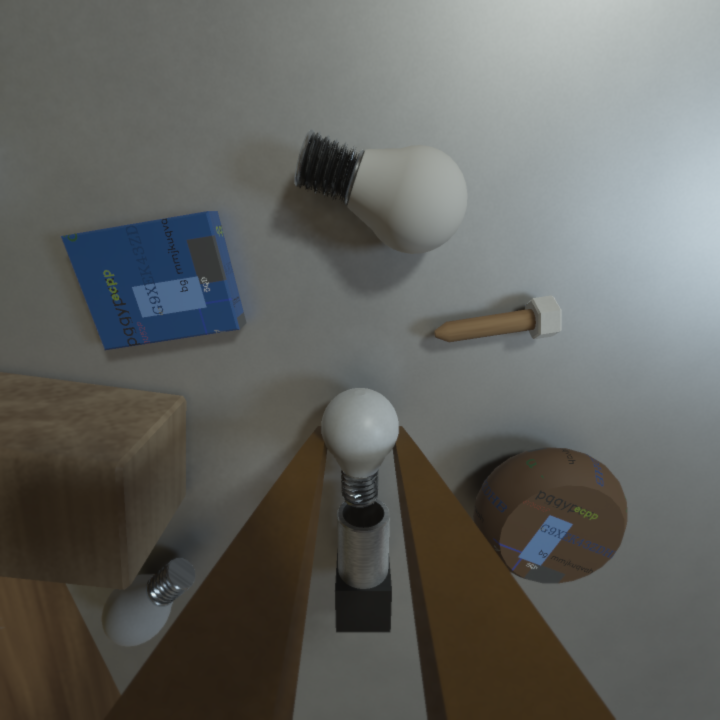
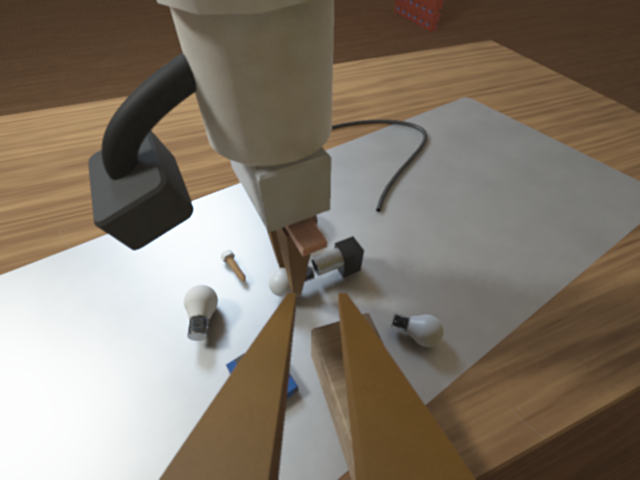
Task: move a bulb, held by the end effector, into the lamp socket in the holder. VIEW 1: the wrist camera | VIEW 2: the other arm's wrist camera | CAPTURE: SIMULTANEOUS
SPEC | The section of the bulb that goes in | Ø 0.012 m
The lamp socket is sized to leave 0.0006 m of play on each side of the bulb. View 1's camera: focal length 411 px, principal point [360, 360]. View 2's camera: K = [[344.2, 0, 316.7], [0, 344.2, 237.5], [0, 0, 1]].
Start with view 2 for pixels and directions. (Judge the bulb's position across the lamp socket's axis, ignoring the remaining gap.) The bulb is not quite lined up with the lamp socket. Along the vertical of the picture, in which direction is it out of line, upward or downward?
Downward
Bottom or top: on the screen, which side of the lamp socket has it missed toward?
bottom
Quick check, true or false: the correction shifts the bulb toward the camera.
True
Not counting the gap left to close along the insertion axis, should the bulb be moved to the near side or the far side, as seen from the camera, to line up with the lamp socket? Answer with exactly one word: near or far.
near
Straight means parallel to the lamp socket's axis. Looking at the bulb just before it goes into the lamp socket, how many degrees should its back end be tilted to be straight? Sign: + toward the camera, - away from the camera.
-3°
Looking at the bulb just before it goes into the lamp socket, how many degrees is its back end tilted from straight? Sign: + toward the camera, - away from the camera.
+3°
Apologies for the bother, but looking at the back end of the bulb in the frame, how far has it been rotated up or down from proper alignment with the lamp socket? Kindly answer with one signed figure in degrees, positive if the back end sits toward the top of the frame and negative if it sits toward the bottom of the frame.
+2°
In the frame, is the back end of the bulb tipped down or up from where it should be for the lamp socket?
up
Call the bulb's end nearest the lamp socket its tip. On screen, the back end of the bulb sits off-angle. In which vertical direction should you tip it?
Down
